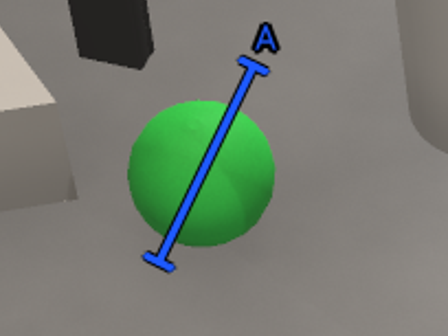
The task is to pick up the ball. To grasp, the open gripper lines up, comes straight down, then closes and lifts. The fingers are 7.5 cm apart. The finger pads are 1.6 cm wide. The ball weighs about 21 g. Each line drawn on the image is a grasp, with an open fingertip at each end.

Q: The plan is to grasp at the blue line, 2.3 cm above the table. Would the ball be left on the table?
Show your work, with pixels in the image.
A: Open fingertips: [158, 261] and [253, 65]
Way in: clear.
The fingers overlap it by 1.8 cm from their tips.
Width at the pads: 3.9 cm
Once gripped, the pads press on it about 10° from head-on.
Weight: about 21 g
Center of mass: [201, 173], 0.1 cm horizontally from the middle of where it's gripped
The pads can hold that.
Answer: No
